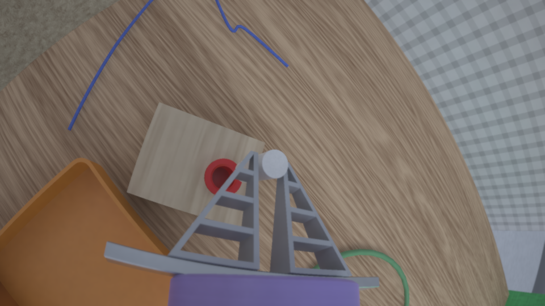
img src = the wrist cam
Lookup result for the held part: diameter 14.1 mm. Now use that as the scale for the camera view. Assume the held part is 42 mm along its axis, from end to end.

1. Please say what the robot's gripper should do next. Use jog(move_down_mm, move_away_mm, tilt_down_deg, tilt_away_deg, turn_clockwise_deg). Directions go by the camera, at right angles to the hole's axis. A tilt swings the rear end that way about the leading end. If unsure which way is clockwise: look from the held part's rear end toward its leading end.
jog(1.0, -10.9, 1, -2, 0)
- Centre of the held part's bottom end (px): (245, 171)
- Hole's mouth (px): (224, 177)
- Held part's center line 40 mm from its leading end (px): (273, 164)
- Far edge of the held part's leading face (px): (255, 169)
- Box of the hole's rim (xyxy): [212, 165, 235, 189]
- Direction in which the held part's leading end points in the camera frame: [-0.44, 0.16, 0.89]
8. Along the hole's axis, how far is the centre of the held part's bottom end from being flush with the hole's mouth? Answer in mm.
Hard to tell from nearly end-on: about 3 to 22 mm. A side view would settle it.
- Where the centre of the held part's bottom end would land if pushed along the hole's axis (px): (239, 173)
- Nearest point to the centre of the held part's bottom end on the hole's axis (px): (229, 176)
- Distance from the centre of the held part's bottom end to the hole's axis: 10.9 mm
